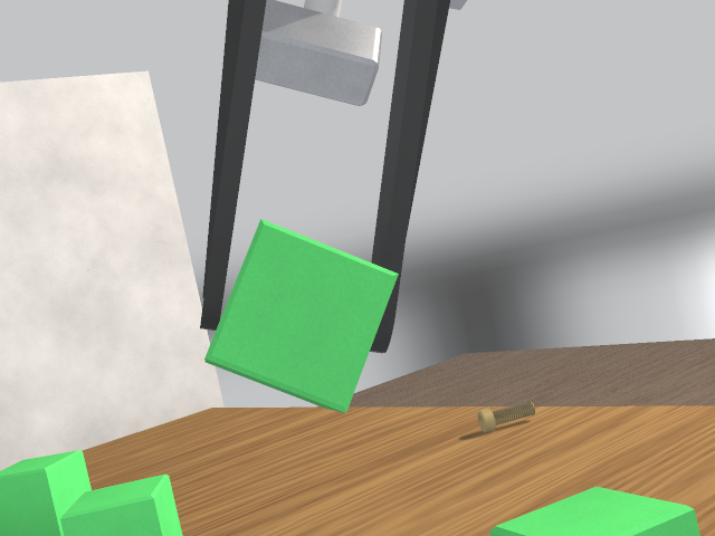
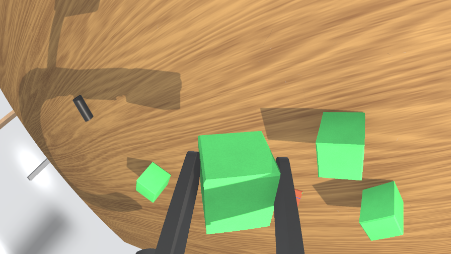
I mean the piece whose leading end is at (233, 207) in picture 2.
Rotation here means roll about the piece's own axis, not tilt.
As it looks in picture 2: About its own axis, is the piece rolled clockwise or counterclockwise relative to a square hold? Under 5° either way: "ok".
counterclockwise
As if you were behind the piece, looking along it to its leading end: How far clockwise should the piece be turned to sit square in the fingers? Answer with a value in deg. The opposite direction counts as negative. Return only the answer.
14
